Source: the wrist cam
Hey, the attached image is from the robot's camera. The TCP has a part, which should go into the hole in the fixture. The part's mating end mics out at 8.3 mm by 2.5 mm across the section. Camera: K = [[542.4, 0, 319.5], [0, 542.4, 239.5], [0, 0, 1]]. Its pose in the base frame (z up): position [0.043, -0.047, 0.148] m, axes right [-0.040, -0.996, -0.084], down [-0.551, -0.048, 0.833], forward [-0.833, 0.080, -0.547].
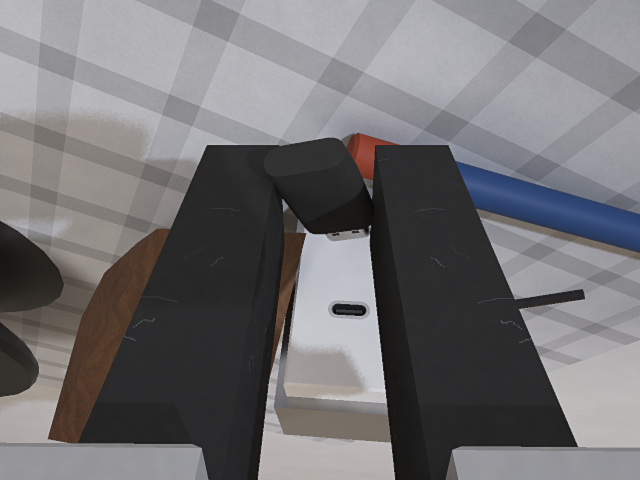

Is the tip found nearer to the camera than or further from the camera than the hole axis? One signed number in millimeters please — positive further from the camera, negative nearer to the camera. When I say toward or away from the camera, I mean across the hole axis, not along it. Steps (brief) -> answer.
Tip at [349, 233], hole at [348, 309]
Gap along the axis ≈ 42.8 mm
Pushed straight in, it lands at [348, 328]
Its miss has a component of 18.9 px nearer to the camera
Scale that way ≈ 3.58 px/mm
Offset = 18.9 / 3.58 = 5.3 mm
Answer: -5.3

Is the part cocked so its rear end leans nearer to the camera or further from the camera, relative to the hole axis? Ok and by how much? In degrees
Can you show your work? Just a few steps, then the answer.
Tip at [349, 233]
20 mm back along its center line: [320, 185]
If it were straight, that would be at [349, 161]
The difference has a component of 19.4 px nearer to the camera
At about 4.95 px/mm, that's 19.4 / 4.95 = 3.9 mm
Its rear end leans asin(3.9 / 20) = 11° that way, so its tip points further from the camera
Answer: Nearer, 11°

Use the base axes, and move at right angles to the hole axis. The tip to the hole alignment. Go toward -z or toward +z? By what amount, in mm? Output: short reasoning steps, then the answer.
Move to the right ≈ 0.1 mm, along [0.00, -1.00, -0.05]
Move further from the camera ≈ 5.3 mm, along [0.00, 0.05, -1.00]
z: 0.1 × -0.05 + 5.3 × -1.0 = -5.3 mm
Answer: -z, 5.3 mm

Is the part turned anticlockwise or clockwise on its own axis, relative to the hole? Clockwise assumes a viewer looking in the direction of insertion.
Anticlockwise

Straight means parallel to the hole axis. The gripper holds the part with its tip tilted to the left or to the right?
The tip is tilted to the right.

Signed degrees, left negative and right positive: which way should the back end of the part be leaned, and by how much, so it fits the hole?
+13°

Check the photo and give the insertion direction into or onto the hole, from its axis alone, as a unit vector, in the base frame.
[-1.00, 0.00, 0.00]

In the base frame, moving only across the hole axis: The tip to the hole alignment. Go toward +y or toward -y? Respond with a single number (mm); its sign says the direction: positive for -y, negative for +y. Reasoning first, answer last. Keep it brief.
Move to the right ≈ 0.1 mm, along [0.00, -1.00, -0.05]
Move further from the camera ≈ 5.3 mm, along [0.00, 0.05, -1.00]
y: 0.1 × -1.0 + 5.3 × 0.05 = 0.2 mm
Answer: -0.2

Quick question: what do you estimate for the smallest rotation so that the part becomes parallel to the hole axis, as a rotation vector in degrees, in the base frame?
[0, 12, -13]

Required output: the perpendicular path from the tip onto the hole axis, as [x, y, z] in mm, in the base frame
[0.0, 0.2, -5.3]
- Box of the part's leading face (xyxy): [328, 225, 371, 241]
